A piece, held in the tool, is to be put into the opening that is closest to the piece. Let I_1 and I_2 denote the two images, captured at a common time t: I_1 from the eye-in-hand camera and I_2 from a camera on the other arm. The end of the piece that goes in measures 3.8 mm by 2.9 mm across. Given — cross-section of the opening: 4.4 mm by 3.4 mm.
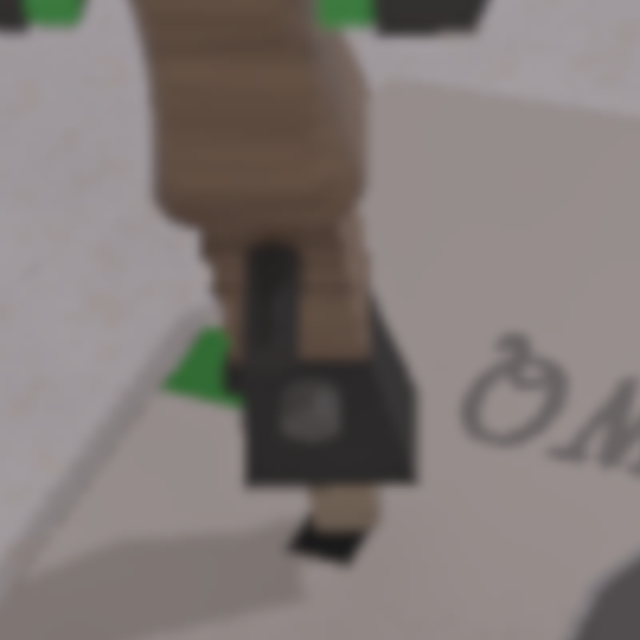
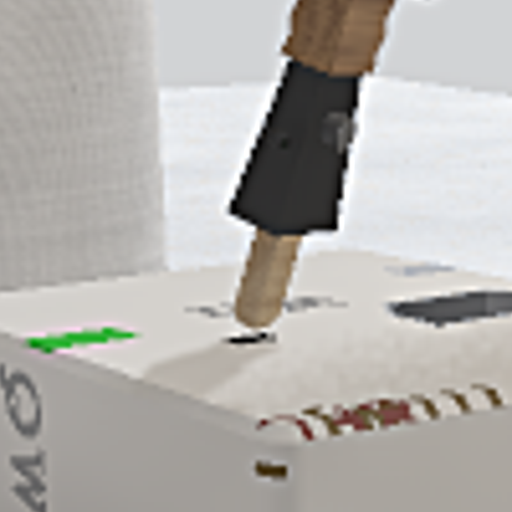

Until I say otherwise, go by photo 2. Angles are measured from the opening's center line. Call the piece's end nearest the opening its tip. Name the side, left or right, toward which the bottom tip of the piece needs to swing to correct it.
right

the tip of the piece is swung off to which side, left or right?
left

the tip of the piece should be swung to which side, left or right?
right

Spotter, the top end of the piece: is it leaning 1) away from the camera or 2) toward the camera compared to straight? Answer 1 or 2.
2

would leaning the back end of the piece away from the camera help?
yes

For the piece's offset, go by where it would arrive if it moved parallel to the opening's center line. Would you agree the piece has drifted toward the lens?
No
